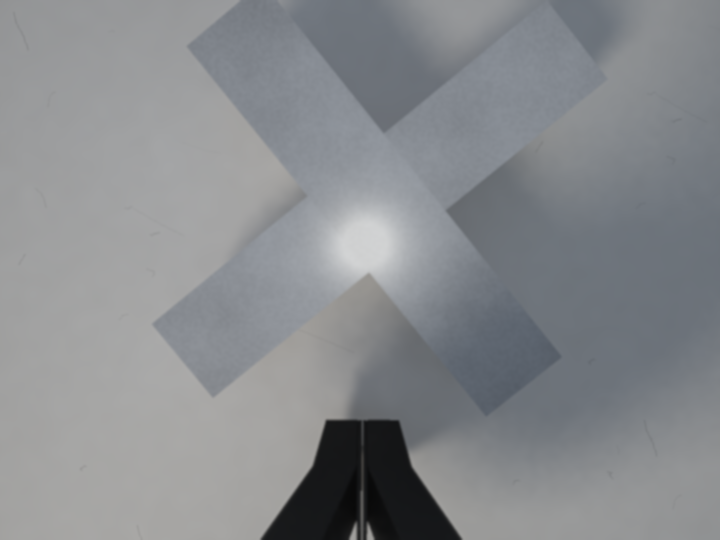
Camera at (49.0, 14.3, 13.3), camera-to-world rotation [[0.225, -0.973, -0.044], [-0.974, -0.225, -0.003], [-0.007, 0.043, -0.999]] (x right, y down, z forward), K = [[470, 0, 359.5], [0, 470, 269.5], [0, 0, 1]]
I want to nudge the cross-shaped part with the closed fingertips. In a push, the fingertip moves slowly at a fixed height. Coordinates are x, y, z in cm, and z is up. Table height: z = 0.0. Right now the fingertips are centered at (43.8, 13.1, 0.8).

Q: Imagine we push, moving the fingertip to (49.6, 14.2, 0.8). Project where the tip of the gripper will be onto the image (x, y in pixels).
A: (370, 228)

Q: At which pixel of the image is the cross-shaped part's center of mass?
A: (374, 209)

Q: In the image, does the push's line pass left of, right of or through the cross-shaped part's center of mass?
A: Through it

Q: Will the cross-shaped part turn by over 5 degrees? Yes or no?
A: No
